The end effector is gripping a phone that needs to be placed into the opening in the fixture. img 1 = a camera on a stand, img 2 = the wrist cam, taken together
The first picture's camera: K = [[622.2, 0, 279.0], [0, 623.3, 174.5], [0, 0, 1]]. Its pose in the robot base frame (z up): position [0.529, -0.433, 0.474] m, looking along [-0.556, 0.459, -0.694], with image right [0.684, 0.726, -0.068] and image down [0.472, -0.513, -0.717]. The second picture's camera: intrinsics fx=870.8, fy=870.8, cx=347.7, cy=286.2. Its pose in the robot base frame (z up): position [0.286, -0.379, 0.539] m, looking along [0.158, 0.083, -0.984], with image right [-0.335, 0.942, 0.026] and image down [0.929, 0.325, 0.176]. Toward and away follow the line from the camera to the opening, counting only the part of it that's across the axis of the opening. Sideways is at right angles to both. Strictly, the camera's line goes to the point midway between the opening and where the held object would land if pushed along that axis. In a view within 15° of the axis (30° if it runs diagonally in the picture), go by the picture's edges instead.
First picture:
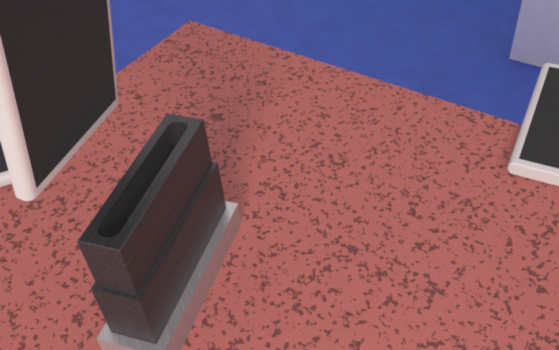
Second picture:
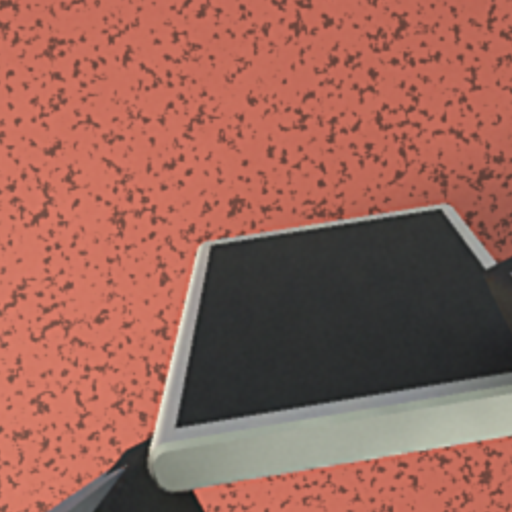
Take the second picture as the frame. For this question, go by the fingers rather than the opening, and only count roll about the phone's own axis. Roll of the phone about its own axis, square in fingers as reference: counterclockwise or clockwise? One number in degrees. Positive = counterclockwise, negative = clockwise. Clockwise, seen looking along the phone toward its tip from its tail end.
-18

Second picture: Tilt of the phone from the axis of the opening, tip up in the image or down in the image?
up

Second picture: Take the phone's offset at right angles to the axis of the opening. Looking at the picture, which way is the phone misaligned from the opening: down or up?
Up

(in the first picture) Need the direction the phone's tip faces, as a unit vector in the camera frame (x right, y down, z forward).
[-0.11, 0.70, 0.71]

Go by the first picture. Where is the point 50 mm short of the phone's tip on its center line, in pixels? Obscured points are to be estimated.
(55, 47)

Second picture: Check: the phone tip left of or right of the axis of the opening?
left

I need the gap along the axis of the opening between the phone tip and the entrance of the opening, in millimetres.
8.4 mm

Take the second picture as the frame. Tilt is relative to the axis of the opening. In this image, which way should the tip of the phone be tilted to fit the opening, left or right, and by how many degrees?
Right, 4 degrees

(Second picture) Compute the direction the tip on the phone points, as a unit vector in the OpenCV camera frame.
[-0.09, -0.34, 0.94]

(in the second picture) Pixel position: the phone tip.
(327, 237)

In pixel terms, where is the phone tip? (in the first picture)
(71, 145)

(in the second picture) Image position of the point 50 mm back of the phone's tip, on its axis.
(343, 303)

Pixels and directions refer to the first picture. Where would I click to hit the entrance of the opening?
(146, 174)

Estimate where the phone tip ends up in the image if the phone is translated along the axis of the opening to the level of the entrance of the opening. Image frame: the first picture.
(77, 159)

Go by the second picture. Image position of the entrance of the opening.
(344, 351)

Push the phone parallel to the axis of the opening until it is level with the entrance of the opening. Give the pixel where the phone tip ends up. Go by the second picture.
(327, 233)

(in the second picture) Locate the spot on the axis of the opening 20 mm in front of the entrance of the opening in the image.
(346, 369)

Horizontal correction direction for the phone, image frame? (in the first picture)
right
